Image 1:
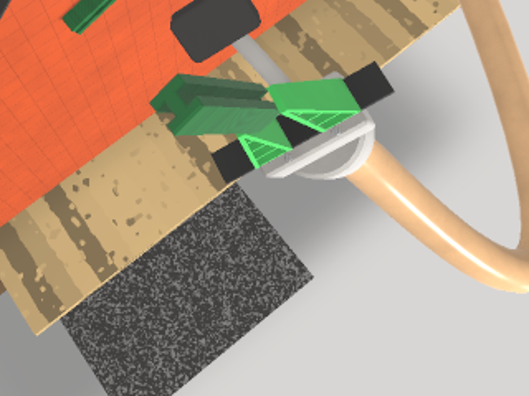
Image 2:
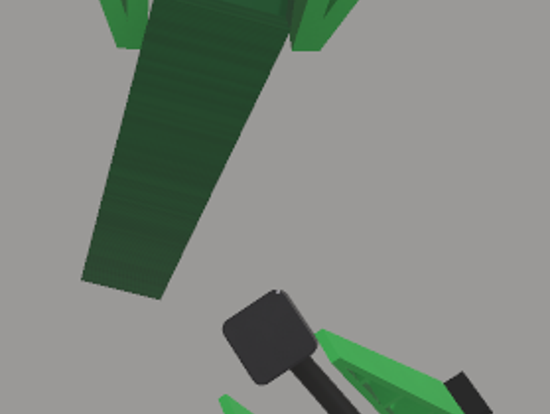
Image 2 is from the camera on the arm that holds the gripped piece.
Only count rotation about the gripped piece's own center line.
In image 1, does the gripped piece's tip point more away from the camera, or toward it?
Toward

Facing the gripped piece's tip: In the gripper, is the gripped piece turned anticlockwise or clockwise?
Anticlockwise

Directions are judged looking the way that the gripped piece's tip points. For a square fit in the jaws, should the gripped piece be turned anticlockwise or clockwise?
Anticlockwise
